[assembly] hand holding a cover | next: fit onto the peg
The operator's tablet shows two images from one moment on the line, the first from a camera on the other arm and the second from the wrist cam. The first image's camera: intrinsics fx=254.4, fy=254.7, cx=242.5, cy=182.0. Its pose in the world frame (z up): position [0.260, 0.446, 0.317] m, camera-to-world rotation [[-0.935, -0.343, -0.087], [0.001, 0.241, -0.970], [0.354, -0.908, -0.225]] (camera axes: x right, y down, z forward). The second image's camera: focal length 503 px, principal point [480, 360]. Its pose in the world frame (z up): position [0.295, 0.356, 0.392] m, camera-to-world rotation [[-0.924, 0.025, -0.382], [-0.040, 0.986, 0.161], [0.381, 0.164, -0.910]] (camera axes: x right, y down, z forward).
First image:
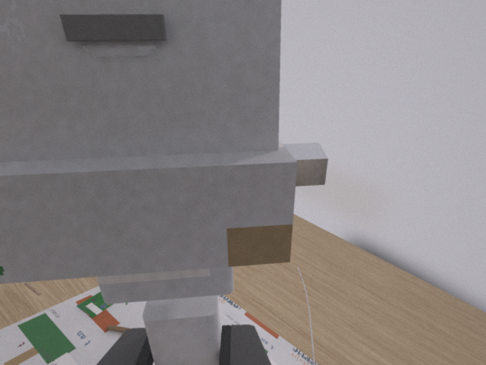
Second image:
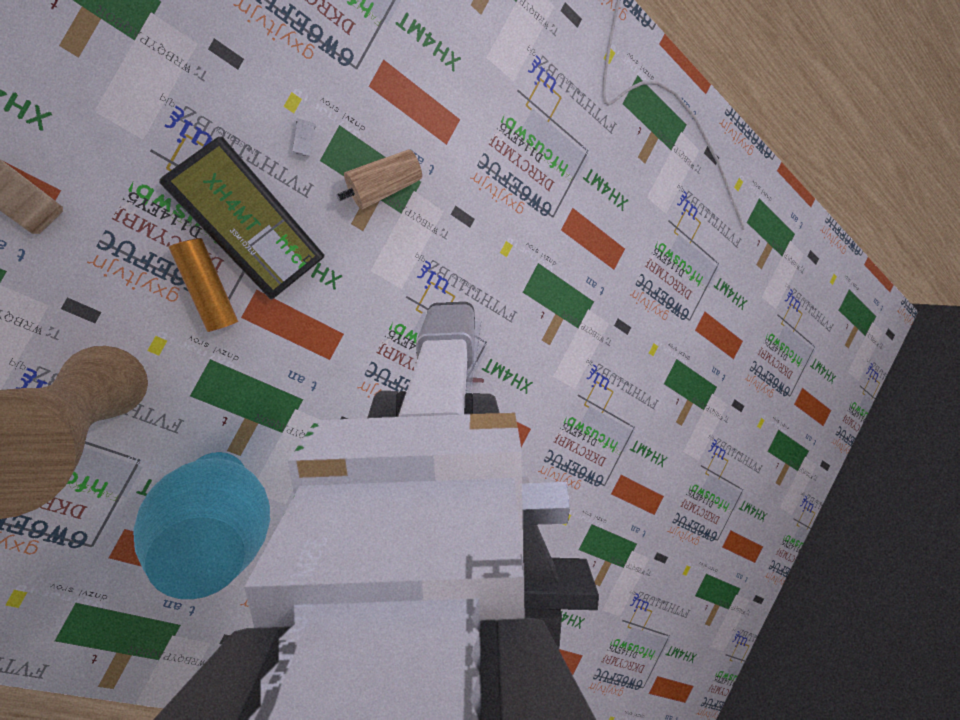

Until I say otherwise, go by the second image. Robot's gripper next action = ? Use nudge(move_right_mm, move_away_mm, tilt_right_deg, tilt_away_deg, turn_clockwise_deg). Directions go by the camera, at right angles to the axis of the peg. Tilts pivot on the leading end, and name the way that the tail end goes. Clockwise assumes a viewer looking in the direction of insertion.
nudge(0.1, 0.0, 0, 0, 0)
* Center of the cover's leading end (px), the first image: [176, 266]
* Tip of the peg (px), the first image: [182, 299]
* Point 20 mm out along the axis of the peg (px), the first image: [170, 226]
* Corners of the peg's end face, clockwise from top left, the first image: [151, 285], [217, 280], [217, 315], [140, 321]
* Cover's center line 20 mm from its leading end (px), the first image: [163, 181]
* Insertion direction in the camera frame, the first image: [0.02, 0.91, 0.41]
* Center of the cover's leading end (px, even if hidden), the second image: [426, 450]
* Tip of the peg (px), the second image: [430, 431]
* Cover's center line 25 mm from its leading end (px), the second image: [413, 516]
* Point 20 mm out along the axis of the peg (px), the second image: [422, 474]
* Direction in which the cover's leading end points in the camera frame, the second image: [0.00, -0.33, 0.94]
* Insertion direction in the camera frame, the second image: [-0.01, -0.33, 0.94]
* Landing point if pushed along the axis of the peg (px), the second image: [429, 431]
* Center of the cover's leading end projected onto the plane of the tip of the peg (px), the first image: [181, 299]
